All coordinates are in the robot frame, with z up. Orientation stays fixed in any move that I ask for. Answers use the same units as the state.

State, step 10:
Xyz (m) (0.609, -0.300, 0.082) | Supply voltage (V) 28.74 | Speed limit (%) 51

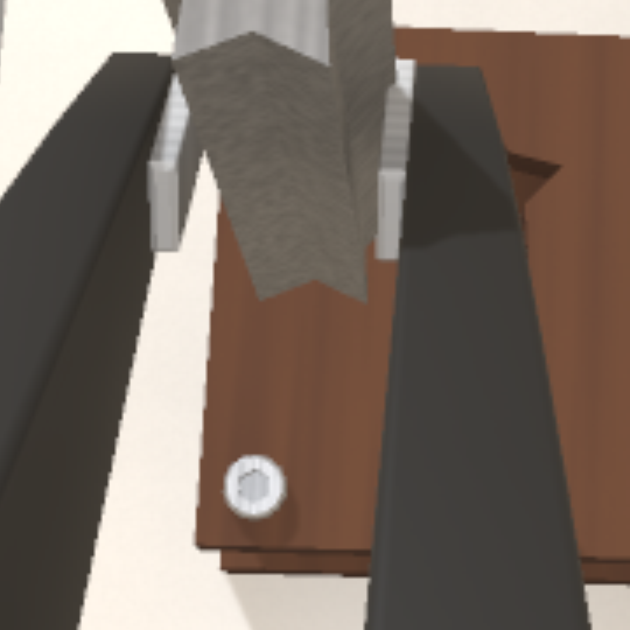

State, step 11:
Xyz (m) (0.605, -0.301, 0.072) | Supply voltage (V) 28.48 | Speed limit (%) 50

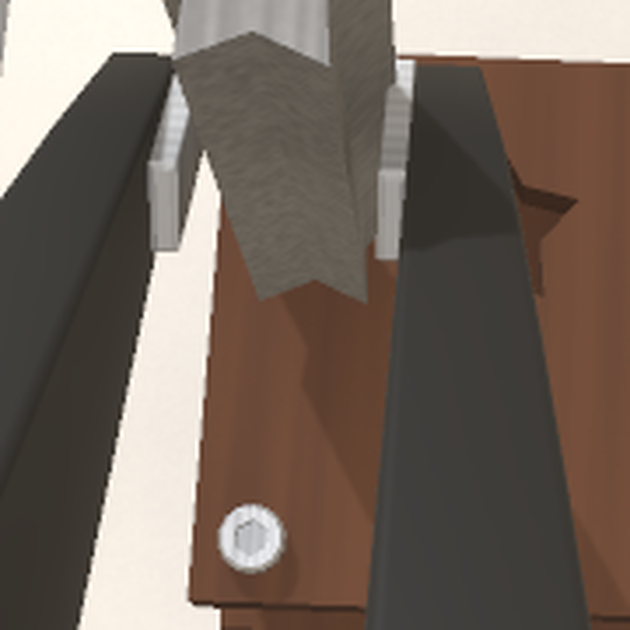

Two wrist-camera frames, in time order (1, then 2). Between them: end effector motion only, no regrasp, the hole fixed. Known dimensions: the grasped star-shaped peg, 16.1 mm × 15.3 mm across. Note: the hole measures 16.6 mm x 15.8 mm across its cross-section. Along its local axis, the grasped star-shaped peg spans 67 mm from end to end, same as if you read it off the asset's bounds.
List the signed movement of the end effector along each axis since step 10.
(-0.004, -0.001, -0.010)
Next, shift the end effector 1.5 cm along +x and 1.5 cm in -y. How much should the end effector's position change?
(0.015, -0.015, 0.000)
